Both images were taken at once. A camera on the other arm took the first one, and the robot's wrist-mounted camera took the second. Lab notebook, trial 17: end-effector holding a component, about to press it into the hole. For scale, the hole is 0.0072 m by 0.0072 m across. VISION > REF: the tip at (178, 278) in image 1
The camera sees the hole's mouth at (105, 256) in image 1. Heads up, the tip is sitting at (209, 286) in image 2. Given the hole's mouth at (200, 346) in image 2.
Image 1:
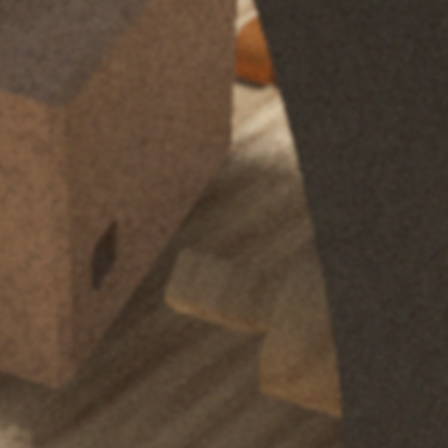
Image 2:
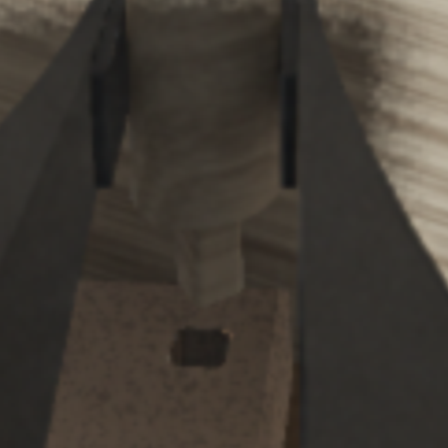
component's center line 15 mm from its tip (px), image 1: (297, 315)
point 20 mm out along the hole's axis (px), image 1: (258, 302)
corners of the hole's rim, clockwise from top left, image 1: (117, 215), (118, 260), (92, 296), (91, 251)
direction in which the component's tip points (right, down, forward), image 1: [-0.89, -0.29, 0.36]
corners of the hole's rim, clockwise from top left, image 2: (177, 326), (231, 329), (223, 367), (168, 364)
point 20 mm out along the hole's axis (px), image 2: (195, 212)
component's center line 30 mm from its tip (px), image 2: (205, 74)
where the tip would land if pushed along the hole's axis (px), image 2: (211, 356)
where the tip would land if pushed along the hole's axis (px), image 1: (98, 254)
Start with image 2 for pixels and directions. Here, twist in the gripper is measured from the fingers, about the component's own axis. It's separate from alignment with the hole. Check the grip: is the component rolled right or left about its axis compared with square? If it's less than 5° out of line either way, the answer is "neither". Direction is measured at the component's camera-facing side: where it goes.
right
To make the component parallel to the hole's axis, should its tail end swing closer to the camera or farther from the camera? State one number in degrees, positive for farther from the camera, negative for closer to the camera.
1
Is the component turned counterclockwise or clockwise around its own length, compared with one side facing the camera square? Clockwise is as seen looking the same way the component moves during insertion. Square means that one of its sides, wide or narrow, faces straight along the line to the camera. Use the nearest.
counterclockwise
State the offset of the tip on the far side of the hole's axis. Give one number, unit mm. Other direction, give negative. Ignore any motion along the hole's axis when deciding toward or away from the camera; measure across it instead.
-2.0
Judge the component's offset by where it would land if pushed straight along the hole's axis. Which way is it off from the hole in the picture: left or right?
Right
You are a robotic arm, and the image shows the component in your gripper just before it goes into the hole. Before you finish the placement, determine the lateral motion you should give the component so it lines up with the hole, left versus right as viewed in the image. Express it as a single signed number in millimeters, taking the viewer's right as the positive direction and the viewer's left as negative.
-1.4 mm
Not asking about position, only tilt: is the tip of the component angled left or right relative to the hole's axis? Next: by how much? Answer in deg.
left, 1°
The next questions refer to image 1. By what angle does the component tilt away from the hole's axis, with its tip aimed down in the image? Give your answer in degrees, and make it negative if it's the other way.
0
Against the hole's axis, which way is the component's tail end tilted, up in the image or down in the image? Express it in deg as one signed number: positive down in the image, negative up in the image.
0
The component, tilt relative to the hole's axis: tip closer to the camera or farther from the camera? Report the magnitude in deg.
farther, 1°
